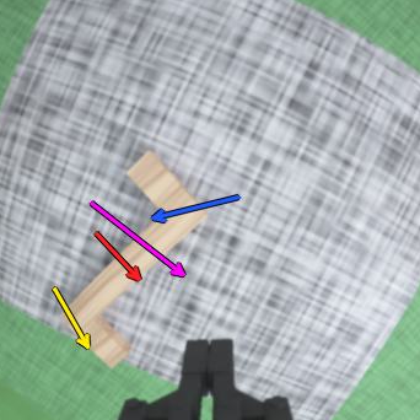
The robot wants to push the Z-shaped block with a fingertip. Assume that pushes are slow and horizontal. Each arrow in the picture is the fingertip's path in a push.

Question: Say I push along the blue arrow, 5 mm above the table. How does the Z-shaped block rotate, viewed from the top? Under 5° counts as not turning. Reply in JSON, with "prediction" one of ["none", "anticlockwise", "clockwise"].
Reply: {"prediction": "anticlockwise"}
